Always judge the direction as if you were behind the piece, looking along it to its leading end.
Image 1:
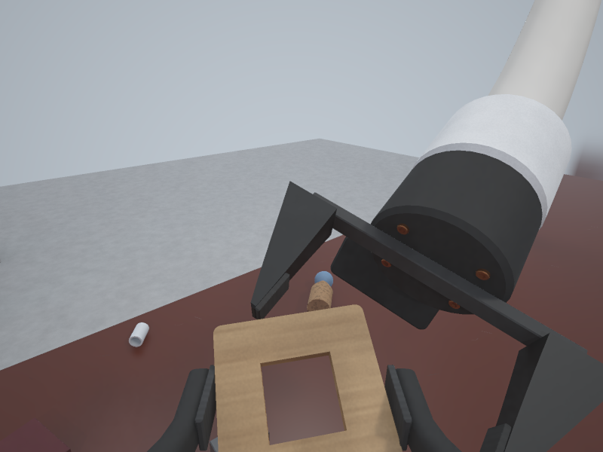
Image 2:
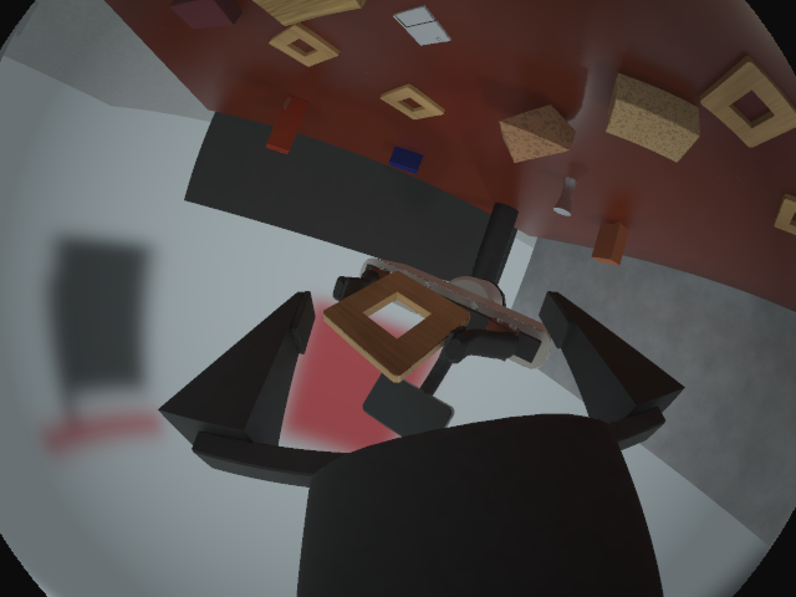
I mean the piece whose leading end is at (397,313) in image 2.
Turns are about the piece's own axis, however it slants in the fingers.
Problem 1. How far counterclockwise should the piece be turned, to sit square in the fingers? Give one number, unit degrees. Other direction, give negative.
-9
